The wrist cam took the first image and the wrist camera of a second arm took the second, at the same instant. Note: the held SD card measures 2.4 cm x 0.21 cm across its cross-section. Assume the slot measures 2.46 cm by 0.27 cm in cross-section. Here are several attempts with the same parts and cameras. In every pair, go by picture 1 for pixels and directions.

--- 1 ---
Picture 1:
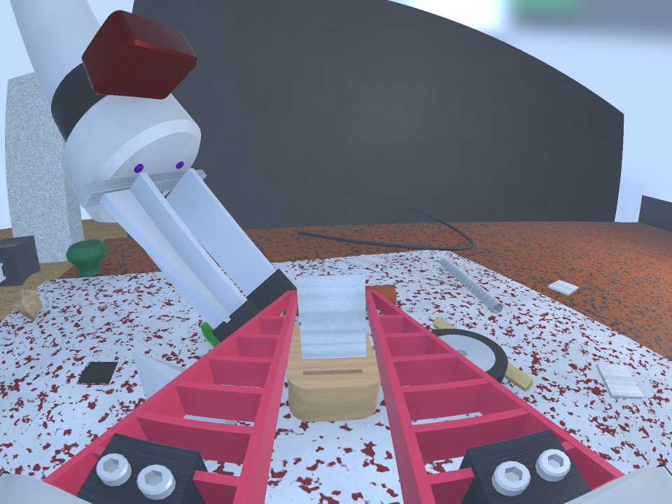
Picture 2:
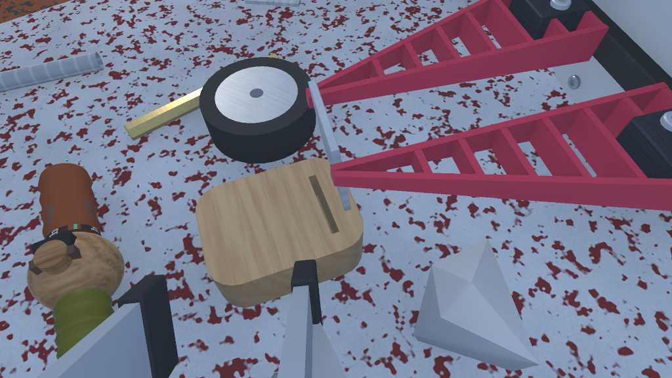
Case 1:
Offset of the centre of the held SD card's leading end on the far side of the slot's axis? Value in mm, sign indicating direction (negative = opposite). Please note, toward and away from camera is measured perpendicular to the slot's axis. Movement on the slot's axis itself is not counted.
-5.3
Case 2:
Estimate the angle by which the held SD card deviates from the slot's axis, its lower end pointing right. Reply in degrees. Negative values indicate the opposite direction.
4.1
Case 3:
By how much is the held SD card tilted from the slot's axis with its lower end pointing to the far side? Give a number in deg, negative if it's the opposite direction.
-6.7

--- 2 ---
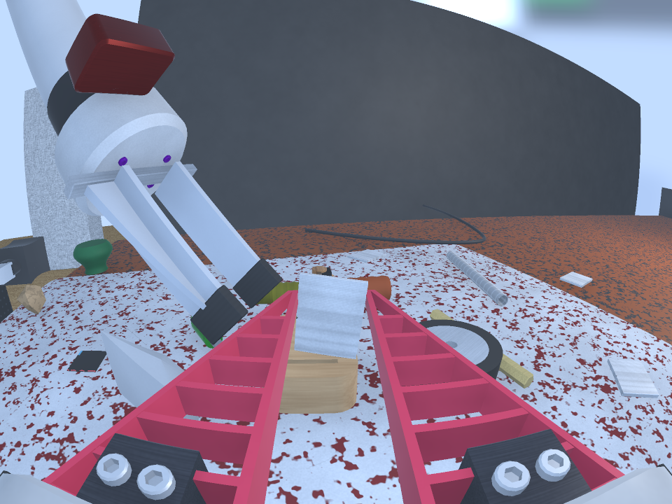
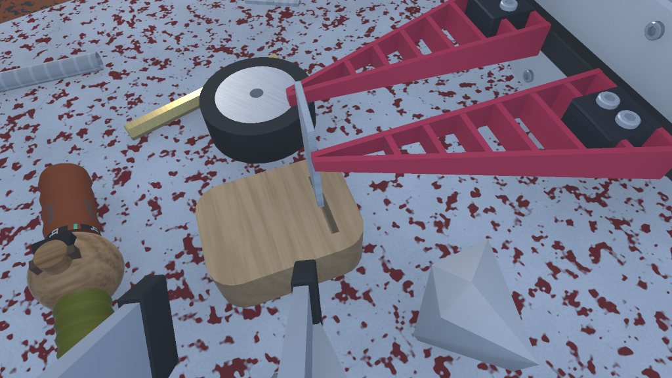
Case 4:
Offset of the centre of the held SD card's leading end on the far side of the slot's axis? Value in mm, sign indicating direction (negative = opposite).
0.1
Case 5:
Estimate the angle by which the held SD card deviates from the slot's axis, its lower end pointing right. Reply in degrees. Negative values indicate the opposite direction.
-6.5
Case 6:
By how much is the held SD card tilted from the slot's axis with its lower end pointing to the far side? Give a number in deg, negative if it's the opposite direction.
0.6

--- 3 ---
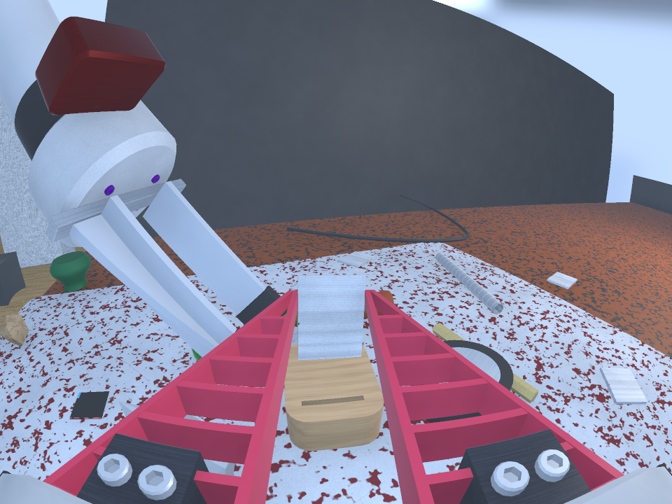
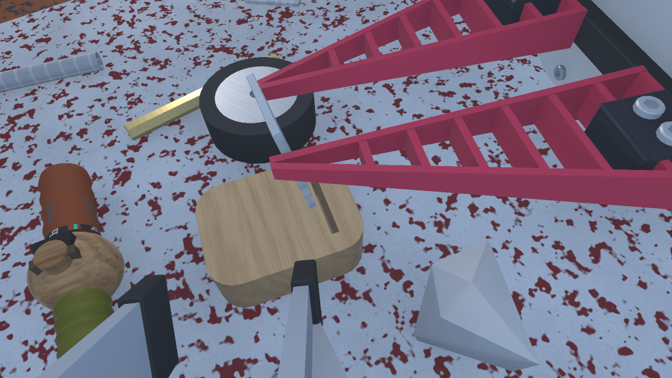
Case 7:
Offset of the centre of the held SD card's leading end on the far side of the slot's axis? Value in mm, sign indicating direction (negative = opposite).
6.3
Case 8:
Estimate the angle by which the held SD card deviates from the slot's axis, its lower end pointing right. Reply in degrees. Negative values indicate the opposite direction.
-1.8
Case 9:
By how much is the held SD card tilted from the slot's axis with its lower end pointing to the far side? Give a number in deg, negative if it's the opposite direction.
-11.3

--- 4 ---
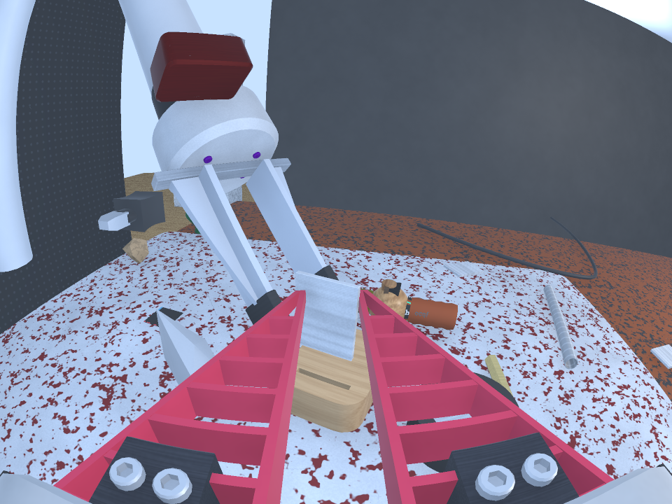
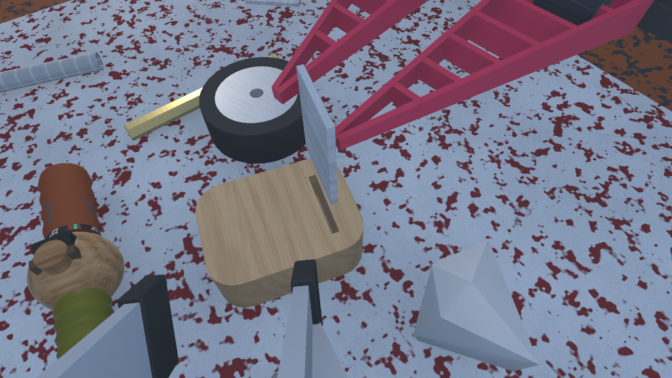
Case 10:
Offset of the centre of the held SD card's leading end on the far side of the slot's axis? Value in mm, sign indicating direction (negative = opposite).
-0.3
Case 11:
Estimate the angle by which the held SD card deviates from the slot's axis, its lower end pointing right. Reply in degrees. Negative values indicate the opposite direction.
-0.1
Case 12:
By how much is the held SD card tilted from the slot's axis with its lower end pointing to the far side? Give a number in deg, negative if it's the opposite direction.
0.0
